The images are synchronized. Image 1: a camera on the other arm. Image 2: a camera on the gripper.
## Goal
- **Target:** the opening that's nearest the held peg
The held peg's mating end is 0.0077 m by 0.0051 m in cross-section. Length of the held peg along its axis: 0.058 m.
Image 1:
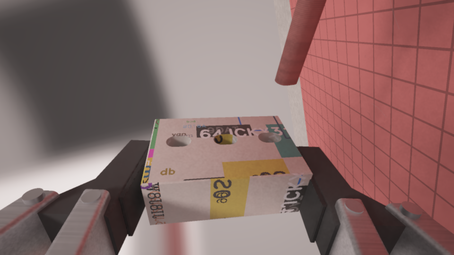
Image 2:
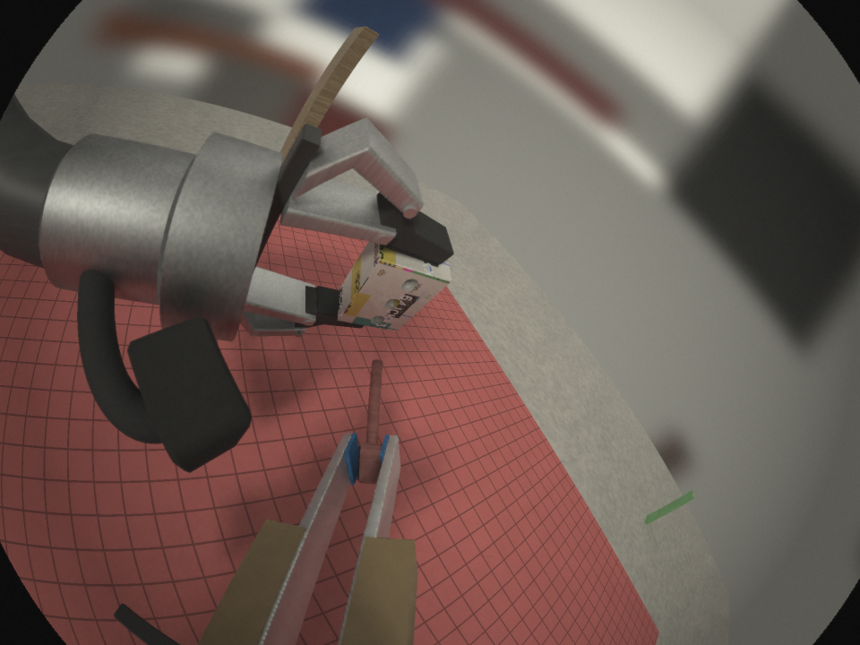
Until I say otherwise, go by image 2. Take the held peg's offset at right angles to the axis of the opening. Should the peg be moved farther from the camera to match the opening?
No

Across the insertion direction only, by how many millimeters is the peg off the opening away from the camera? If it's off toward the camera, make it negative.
+1.5 mm

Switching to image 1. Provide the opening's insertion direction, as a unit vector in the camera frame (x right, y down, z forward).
[-0.05, 0.82, 0.57]

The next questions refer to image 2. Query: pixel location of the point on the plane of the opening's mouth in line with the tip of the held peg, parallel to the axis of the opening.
[376, 321]

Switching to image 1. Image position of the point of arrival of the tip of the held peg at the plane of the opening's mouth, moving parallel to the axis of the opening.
[274, 137]

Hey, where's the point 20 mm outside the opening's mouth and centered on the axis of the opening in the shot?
[279, 88]

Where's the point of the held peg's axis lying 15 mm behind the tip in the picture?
[301, 33]

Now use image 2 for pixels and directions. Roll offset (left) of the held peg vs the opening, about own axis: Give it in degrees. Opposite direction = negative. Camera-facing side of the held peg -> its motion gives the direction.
16

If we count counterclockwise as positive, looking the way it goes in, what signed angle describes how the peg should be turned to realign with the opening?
-16°

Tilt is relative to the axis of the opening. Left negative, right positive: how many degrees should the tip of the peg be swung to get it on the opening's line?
-7°

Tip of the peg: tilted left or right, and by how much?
Right by 7°

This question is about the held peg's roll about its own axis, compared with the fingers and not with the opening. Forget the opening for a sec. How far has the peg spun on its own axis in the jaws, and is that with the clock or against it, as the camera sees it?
18 degrees with the clock

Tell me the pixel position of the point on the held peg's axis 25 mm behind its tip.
[373, 412]

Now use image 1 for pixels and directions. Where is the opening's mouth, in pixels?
[269, 137]

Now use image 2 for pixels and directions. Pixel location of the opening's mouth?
[377, 320]

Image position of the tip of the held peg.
[377, 362]

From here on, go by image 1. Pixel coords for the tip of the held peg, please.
[285, 81]
